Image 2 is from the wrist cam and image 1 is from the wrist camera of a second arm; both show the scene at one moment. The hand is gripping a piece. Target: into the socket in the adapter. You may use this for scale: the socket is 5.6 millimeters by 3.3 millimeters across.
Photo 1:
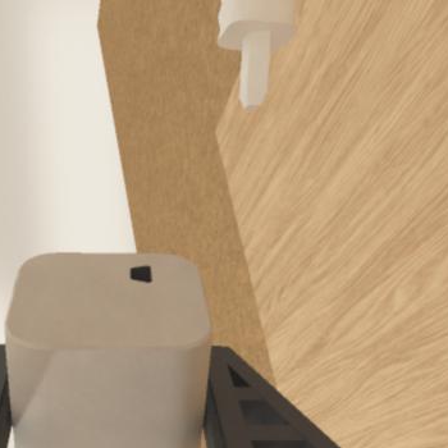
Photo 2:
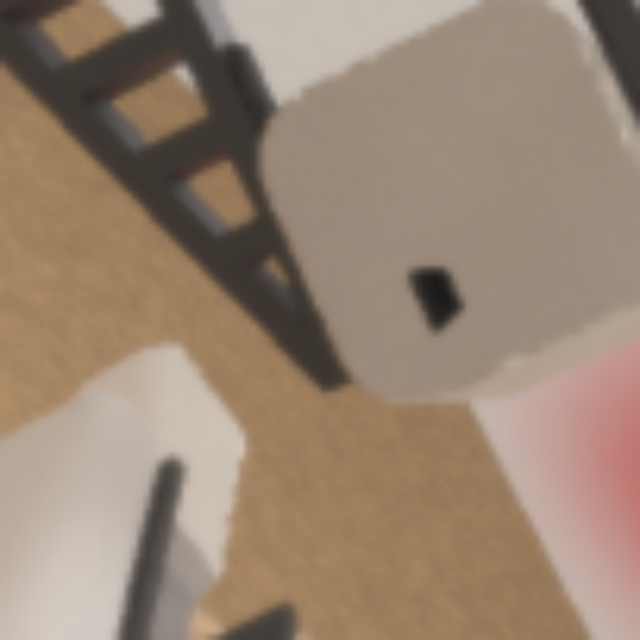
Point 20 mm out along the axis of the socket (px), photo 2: (375, 286)
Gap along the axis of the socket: 25 mm
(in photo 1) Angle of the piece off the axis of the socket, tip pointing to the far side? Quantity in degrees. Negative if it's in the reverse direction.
-30
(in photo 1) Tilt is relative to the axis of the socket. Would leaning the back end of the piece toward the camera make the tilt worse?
No
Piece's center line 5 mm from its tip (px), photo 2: (166, 394)
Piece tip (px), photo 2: (175, 359)
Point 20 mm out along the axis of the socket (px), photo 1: (145, 144)
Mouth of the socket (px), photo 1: (140, 273)
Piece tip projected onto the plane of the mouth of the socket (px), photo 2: (279, 362)
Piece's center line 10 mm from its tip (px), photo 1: (256, 31)
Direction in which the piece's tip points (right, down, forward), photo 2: [0.01, -0.37, 0.93]
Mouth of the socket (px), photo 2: (437, 295)
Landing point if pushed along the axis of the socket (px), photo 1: (232, 276)
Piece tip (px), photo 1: (251, 107)
